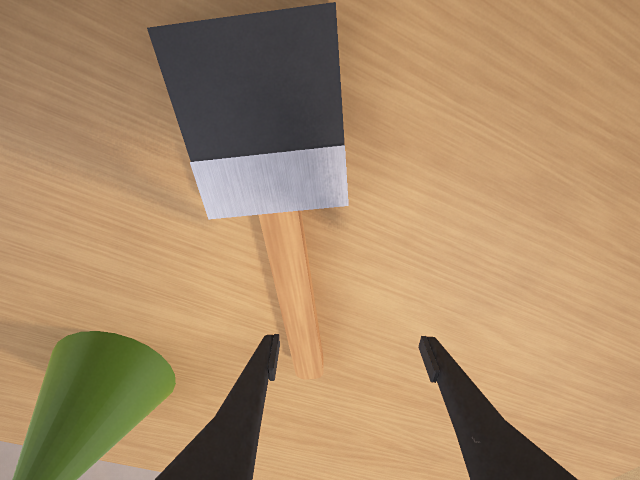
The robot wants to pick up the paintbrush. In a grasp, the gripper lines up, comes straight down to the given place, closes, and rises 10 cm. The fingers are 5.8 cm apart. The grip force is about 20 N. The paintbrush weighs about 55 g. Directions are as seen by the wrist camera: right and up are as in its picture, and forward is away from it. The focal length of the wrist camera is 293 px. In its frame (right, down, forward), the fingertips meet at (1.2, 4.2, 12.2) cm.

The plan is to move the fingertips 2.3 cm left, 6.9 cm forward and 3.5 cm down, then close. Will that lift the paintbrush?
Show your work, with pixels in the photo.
Open fingertips: (259, 356) and (348, 357)
Their height above the table: 0.5 cm
Way in: clear.
The fingers overlap it by 0.7 cm from their tips.
Width at the pads: 1.8 cm
Once gripped, the pads press on it about 5° from head-on.
Weight: about 55 g
Center of mass: (278, 203), 10.9 cm horizontally from the middle of where it's gripped
The pads can hold that.
Answer: Yes

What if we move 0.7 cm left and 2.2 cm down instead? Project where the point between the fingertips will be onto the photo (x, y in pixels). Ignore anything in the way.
(333, 392)

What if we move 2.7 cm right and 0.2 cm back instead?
(417, 341)
